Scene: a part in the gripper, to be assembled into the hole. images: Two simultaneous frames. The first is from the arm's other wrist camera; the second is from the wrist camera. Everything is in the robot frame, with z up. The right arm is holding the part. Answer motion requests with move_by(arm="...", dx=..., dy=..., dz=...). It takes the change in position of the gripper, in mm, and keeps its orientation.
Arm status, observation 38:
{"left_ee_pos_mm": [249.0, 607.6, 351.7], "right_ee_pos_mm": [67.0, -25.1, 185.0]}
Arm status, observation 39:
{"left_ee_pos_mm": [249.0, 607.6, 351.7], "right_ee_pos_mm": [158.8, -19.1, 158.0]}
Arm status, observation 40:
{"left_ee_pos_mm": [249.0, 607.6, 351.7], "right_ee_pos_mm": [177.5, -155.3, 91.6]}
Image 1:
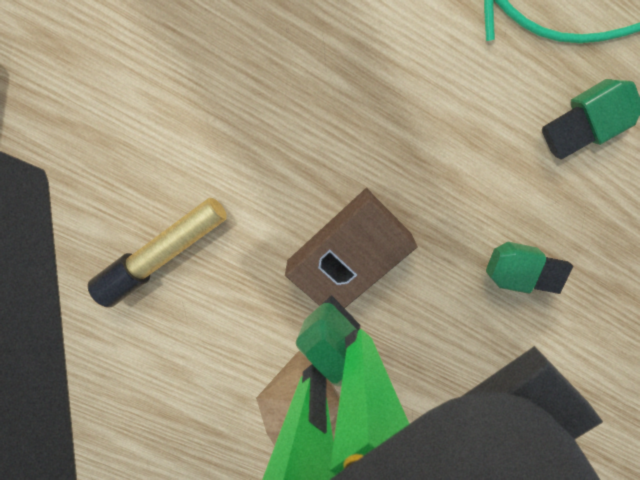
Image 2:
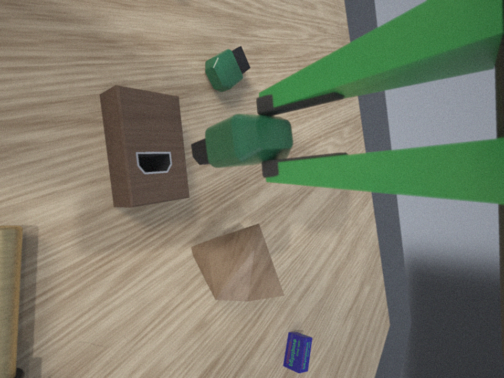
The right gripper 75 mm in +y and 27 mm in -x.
move_by(arm="right", dx=-27.0, dy=75.0, dz=0.0)
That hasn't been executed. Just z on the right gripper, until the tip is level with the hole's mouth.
move_by(arm="right", dx=0.0, dy=0.0, dz=-41.3)
